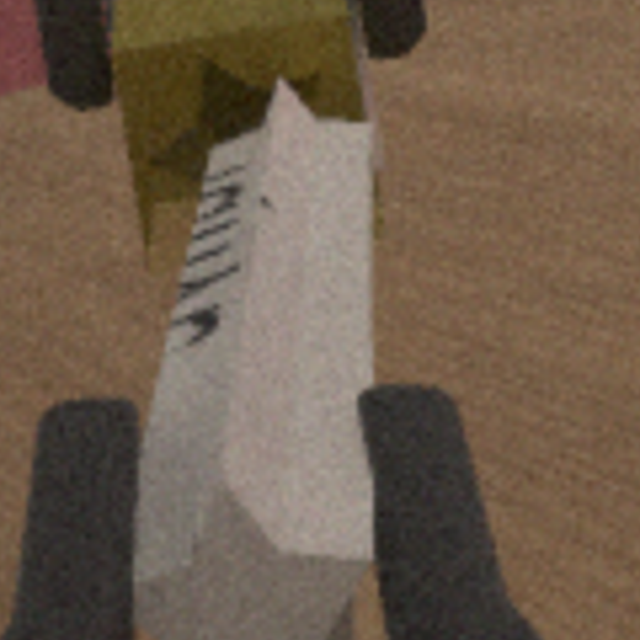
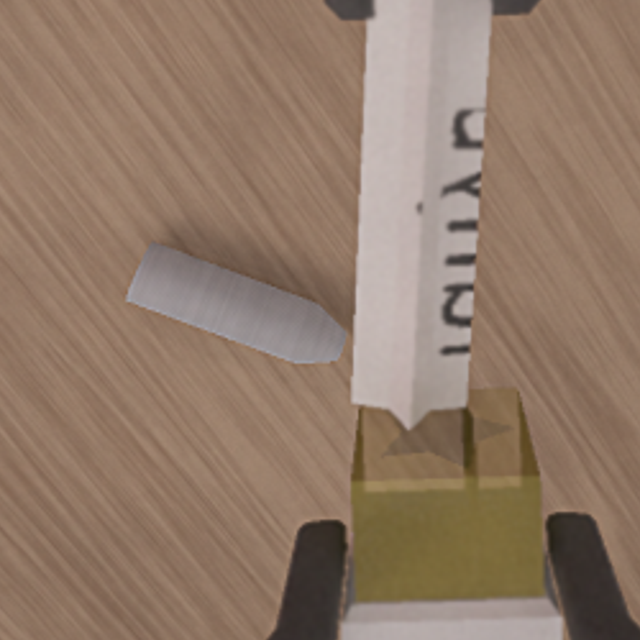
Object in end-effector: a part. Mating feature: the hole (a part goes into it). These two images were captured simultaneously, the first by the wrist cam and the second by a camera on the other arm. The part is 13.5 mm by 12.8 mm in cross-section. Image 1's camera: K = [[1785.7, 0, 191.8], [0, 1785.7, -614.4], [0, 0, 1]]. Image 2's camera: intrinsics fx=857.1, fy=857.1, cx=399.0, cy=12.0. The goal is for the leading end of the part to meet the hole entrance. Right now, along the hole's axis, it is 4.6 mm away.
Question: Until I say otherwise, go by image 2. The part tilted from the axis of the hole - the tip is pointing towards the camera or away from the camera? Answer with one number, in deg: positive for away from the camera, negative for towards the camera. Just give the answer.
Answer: 6
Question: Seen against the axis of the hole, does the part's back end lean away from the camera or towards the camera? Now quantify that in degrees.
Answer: towards, 6°
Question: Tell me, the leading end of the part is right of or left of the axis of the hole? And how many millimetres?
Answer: left, 3.8 mm
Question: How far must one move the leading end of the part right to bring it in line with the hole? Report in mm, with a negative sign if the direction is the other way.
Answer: 3.8
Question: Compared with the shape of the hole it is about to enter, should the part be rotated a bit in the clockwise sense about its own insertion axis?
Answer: No
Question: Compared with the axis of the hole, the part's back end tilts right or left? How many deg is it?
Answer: right, 5°
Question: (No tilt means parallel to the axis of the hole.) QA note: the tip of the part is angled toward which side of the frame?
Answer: Left
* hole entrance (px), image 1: (248, 145)
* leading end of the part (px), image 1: (296, 162)
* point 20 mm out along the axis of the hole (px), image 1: (259, 265)
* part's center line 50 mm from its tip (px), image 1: (260, 498)
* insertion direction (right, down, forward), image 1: [-0.01, -0.02, 1.00]
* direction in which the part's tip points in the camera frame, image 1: [0.10, 0.06, 0.99]
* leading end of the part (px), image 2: (408, 393)
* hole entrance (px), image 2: (442, 430)
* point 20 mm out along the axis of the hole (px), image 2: (435, 266)
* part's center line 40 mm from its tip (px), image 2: (425, 67)
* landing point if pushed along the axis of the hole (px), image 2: (410, 431)
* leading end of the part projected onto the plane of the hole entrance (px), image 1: (293, 137)
